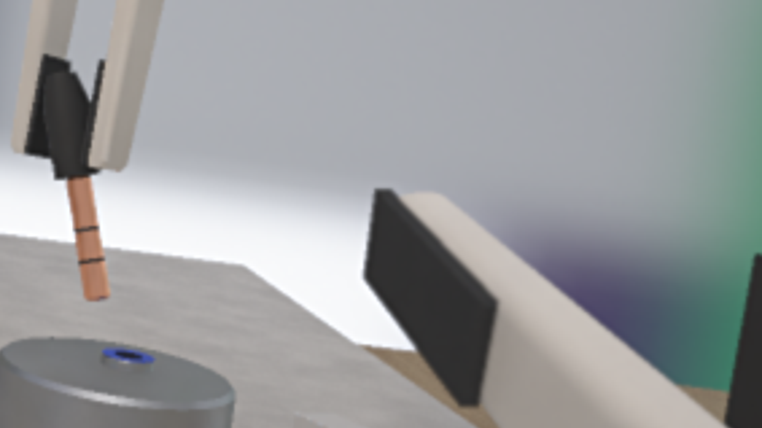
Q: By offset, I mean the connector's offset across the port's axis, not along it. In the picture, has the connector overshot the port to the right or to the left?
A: It has overshot to the left.
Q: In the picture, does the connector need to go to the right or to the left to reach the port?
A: It needs to go to the right.
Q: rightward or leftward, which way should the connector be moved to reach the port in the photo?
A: rightward
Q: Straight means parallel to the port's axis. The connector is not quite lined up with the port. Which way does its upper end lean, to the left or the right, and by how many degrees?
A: To the left, 17°
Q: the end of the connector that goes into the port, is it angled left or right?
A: right
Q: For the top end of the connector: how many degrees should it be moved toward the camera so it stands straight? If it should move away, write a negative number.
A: +8°
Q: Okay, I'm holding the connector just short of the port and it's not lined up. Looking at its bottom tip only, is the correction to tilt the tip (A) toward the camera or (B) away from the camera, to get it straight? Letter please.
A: B
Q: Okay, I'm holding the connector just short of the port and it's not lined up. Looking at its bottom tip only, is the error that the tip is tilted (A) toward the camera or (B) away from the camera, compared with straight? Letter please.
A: A
